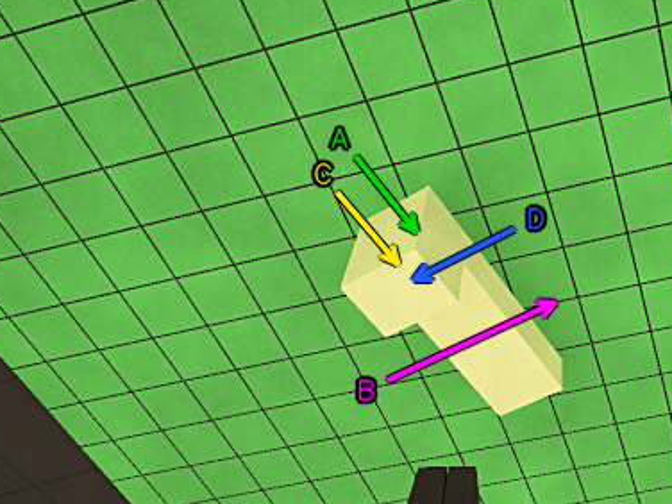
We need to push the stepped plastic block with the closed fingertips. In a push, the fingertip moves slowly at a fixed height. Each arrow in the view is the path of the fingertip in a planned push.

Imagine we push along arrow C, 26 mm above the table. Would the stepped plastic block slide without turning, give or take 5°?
Yes
